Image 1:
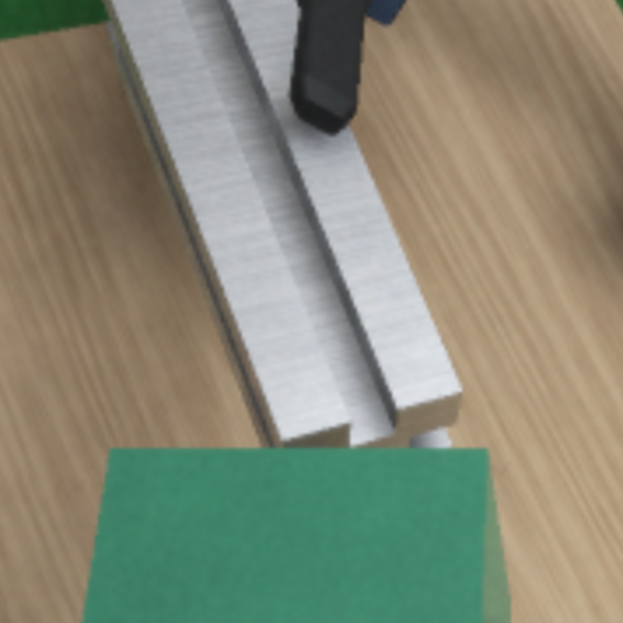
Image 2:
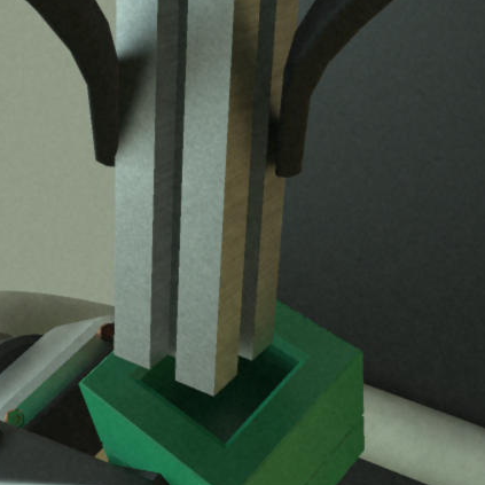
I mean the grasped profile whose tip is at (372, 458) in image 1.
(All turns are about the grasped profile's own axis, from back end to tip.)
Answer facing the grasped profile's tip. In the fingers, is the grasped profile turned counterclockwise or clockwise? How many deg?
counterclockwise, 28.3°
